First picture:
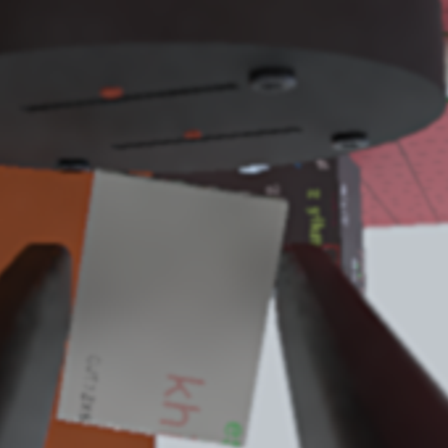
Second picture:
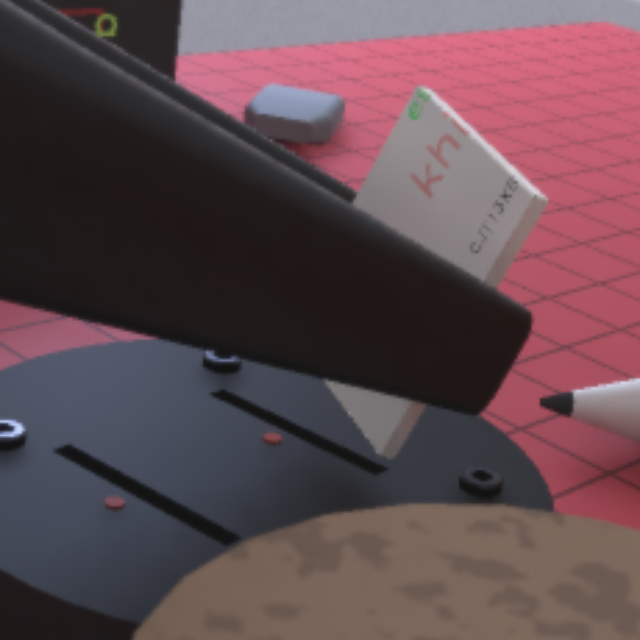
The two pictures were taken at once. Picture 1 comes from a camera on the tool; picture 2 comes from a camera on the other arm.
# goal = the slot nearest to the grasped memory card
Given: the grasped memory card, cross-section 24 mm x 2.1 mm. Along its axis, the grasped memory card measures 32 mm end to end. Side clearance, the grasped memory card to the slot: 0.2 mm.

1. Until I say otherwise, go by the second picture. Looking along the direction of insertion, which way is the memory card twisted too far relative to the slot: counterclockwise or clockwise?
clockwise

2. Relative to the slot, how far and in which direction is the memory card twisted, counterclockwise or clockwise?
It's twisted 21.0° clockwise.

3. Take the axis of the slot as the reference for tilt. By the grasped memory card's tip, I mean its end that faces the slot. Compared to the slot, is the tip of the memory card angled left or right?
Left.

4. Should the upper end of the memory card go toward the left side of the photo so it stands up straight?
Yes

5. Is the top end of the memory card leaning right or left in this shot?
Right.

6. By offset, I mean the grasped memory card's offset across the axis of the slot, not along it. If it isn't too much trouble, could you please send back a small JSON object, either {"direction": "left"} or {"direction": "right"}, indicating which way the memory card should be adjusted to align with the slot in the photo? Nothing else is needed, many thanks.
{"direction": "left"}

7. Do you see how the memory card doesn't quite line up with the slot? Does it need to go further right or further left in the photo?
It needs to go further left.
